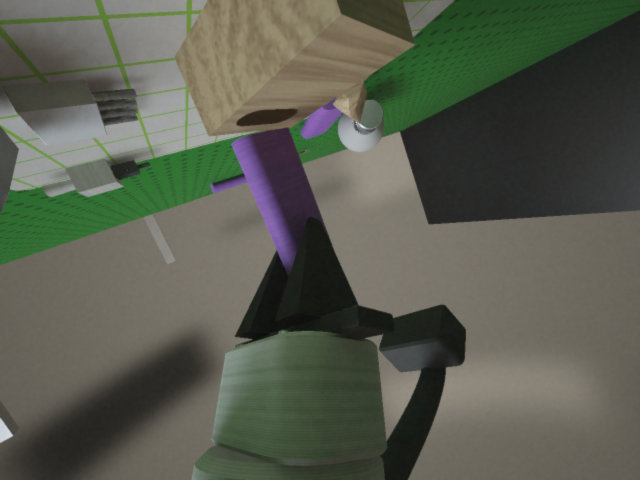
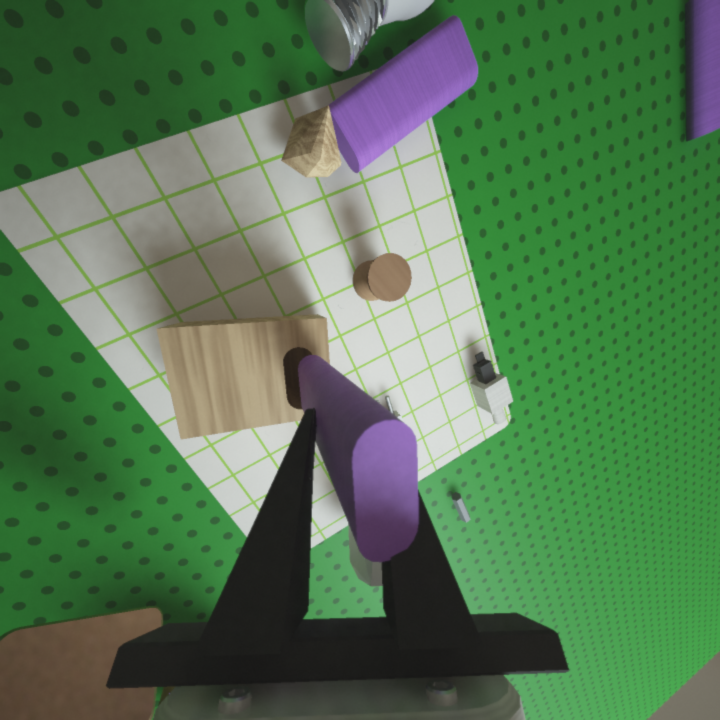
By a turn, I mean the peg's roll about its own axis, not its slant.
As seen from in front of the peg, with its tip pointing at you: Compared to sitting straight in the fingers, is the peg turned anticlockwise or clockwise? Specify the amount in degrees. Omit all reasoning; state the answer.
clockwise, 3 deg
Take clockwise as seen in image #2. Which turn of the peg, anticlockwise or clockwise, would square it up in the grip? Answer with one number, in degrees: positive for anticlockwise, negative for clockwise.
-3
